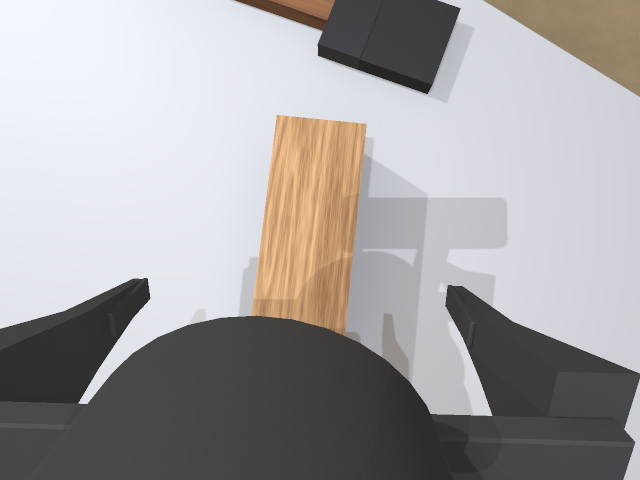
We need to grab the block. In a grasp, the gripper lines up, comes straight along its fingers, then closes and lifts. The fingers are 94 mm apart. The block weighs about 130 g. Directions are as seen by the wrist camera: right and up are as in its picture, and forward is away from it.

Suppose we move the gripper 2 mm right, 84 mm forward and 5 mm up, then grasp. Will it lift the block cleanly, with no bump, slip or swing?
Yes.

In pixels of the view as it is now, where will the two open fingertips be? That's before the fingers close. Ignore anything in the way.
(219, 260) and (400, 264)

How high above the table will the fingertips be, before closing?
27 mm

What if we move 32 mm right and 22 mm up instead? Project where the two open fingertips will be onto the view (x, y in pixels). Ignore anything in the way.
(250, 219) and (549, 225)

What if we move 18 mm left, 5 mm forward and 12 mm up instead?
(101, 249) and (387, 255)

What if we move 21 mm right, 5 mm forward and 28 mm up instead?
(220, 201) and (507, 207)
